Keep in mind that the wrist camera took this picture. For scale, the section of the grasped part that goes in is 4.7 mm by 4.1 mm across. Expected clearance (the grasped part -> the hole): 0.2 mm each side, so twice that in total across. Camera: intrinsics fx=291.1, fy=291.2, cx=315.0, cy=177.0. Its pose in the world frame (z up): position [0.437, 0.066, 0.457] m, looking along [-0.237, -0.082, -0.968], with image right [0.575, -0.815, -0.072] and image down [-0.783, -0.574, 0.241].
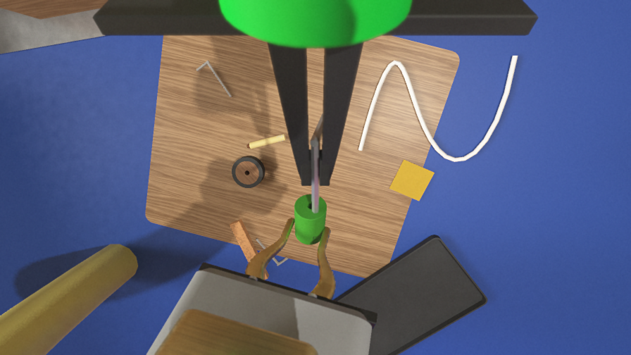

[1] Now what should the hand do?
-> Tilt the grasped part's back end 2.0 degrees right and 2.2 degrees away from the camera, pivoting on its tip. Move the grasped part 3.0 mm left and 3.7 mm away from the camera. Then push it straight in.

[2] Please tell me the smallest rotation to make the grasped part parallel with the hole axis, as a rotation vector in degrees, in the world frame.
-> [0, 2, -2]

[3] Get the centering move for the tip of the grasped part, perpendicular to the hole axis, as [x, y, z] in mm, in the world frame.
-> [0.0, 3.8, -3.0]

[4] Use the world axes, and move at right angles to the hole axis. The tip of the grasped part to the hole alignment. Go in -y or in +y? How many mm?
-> 3.8 mm +y

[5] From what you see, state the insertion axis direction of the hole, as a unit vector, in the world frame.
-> [-0.73, -0.43, -0.53]
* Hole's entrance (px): [311, 206]
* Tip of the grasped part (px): [315, 210]
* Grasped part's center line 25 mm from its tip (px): [315, 186]
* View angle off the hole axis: 38.1 degrees
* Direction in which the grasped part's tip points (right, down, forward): [0.00, 0.66, 0.75]
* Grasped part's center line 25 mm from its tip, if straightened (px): [317, 184]
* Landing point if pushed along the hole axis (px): [315, 210]
